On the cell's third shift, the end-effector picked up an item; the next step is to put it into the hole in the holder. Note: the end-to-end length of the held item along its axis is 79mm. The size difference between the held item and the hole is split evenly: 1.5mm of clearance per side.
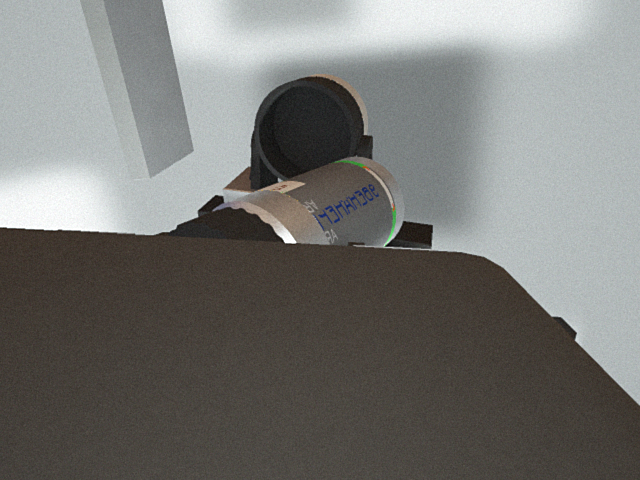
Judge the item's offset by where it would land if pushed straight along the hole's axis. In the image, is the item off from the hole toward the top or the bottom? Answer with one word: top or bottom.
bottom

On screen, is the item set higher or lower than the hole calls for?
lower

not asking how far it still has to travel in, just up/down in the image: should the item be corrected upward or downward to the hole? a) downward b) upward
b

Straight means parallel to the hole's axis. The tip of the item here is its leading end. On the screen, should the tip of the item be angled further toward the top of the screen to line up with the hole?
Yes

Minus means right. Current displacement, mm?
-28 mm

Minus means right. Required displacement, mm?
28 mm

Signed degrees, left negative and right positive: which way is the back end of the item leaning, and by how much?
-17°

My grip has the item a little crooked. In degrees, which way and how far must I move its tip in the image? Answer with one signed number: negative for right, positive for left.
17°
